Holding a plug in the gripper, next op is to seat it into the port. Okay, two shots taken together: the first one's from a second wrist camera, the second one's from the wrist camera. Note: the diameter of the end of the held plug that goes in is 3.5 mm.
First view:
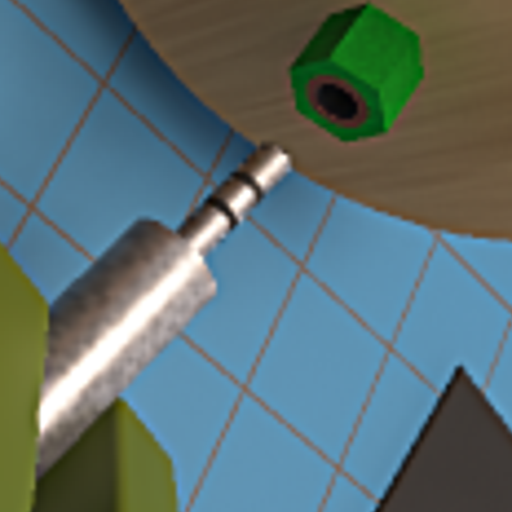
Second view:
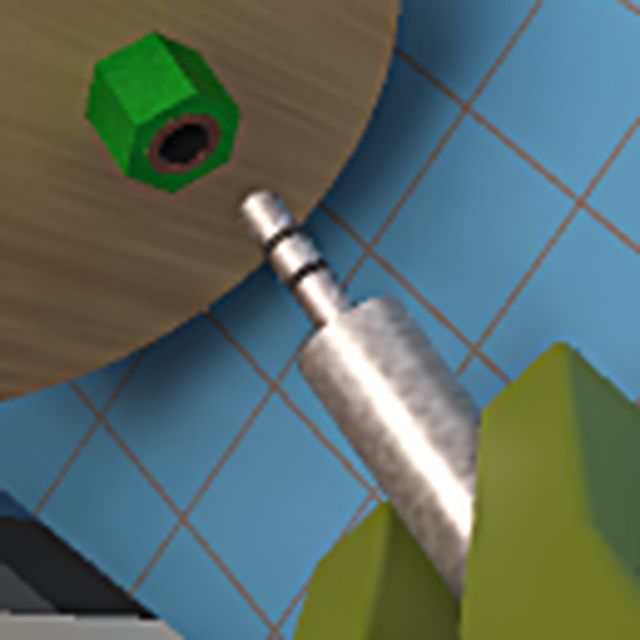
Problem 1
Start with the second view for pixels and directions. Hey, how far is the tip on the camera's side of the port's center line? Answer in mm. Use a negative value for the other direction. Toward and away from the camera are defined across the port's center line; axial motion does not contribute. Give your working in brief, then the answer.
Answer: The second view: tip at (253, 200), port at (184, 144)
The first view: tip at (278, 153), port at (336, 101)
Let g be the gap along the axis, d the offset away from the second view's camera, and s the offset to the right in the second view
s ≈ 1.9 mm
In the second view it looks 6.5 mm out along the axis: 0.75 g + 0.66 d - 0.01 s = 6.5
In the first view it looks -1.6 mm across the axis (right is positive): -0.8 d + 0.6 s = -1.6
Solving: g = 5.7 mm, d = 3.4 mm
Answer: -3.4
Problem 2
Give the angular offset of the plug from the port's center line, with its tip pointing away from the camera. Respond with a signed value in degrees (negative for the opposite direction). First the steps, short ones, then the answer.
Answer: Tip at (253, 200)
20 mm back along its center line: (394, 398)
If it were straight, that would be at (380, 382)
The difference has a component of 25.9 px further from the camera
At about 6.89 px/mm, that's 25.9 / 6.89 = 3.8 mm
Its back end leans asin(3.8 / 20) = 11° that way, so its tip points nearer to the camera
Answer: -11
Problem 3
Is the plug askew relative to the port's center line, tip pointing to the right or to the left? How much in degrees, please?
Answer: left, 1°
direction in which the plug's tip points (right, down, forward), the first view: [0.67, -0.65, 0.36]
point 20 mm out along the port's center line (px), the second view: (305, 321)
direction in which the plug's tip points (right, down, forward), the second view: [-0.58, -0.75, 0.31]
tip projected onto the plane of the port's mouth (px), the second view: (221, 154)
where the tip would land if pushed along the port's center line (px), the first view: (308, 111)
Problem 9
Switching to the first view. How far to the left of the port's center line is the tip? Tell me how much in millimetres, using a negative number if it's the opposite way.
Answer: 1.5
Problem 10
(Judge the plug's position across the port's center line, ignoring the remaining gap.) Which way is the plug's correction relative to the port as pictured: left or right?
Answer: Right
